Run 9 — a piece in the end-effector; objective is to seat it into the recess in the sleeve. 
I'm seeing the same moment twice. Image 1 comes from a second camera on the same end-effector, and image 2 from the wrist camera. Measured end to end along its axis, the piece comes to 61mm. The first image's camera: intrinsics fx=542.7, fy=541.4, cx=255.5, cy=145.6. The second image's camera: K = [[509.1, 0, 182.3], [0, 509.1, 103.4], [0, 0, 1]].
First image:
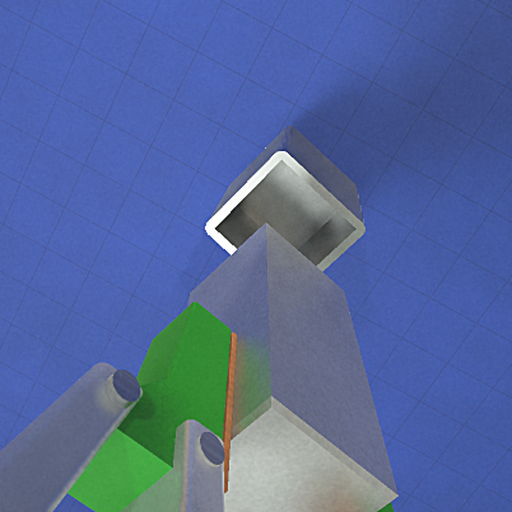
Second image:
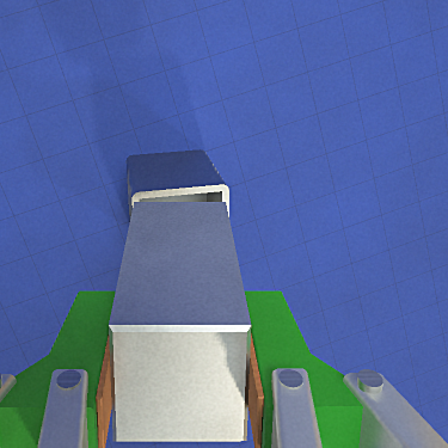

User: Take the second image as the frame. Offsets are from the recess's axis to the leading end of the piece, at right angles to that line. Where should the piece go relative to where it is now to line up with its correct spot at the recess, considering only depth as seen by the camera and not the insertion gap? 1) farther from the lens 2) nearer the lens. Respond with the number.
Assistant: 1
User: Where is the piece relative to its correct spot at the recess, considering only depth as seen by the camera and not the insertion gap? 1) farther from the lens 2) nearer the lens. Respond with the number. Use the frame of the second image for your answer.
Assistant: 2
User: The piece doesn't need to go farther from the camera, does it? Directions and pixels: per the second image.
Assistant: Yes, it does.
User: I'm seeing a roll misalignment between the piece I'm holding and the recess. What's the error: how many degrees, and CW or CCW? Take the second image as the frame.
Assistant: 2° CW
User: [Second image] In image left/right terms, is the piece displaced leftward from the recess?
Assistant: Yes
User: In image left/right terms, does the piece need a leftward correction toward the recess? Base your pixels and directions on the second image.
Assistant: No
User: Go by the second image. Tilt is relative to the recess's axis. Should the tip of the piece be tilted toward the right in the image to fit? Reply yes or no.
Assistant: no
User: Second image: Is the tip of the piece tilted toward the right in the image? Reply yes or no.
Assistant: yes
